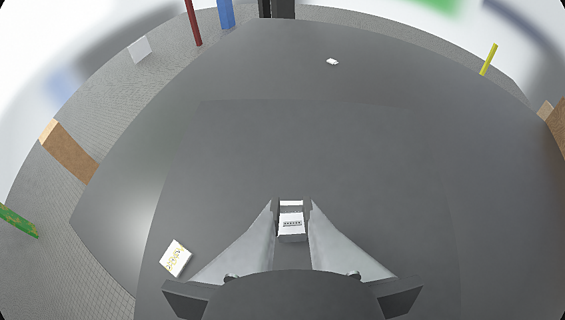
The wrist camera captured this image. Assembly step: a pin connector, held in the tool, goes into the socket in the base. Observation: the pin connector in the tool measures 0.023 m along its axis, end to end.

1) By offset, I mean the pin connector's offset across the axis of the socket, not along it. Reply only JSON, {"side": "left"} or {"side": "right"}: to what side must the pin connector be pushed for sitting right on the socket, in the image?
{"side": "right"}
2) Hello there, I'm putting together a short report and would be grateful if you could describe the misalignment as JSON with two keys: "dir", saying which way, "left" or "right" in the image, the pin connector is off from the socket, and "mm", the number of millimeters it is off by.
{"dir": "left", "mm": 1.6}
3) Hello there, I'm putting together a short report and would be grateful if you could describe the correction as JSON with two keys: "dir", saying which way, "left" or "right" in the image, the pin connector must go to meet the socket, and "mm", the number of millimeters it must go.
{"dir": "right", "mm": 1.6}
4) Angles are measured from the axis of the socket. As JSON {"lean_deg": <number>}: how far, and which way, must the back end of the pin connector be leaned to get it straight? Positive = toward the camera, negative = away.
{"lean_deg": -5.0}
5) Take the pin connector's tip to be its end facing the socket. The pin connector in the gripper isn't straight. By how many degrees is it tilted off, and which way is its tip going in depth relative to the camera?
5.0°, tip away from the camera
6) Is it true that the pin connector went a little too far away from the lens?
Yes
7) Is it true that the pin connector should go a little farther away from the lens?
No
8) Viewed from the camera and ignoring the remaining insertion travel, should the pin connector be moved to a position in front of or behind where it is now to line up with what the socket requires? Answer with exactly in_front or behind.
in_front
